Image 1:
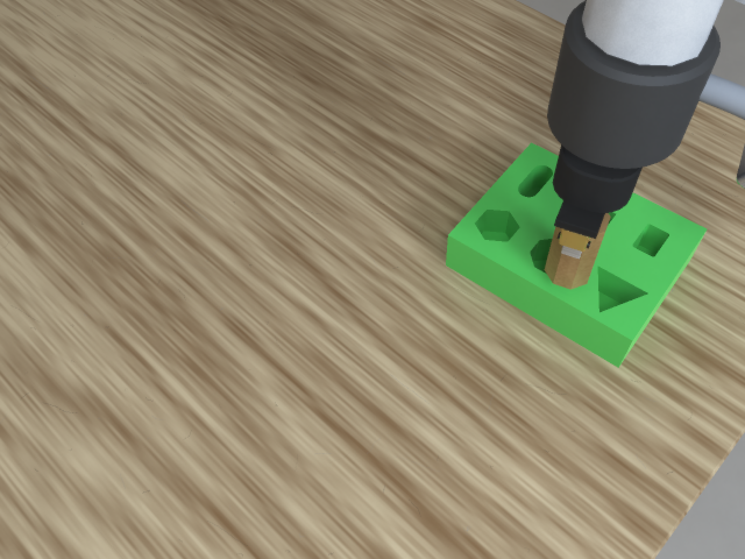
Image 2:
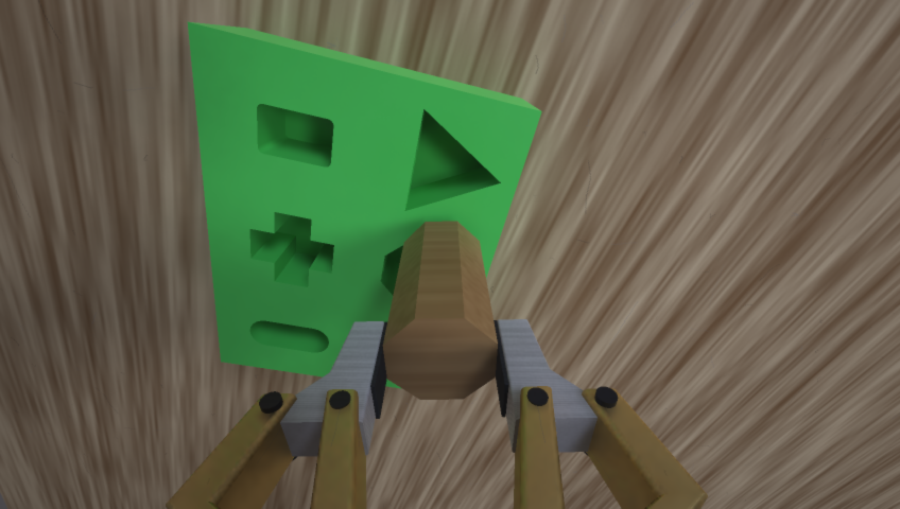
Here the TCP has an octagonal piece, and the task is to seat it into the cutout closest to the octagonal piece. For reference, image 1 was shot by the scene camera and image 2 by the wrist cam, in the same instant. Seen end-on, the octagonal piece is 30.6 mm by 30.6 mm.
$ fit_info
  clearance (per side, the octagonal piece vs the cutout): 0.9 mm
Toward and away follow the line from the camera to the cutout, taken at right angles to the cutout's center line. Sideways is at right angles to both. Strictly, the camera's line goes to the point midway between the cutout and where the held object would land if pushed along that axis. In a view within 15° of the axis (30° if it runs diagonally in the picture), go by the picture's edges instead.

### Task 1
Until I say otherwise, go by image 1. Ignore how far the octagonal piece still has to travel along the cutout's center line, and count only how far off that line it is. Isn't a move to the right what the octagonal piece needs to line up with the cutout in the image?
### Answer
No
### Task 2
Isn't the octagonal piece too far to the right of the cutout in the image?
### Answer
Yes
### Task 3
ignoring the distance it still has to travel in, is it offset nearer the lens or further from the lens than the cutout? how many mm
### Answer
nearer the lens, 11.0 mm
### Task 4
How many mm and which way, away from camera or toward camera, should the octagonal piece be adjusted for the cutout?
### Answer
11.0 mm away from the camera.
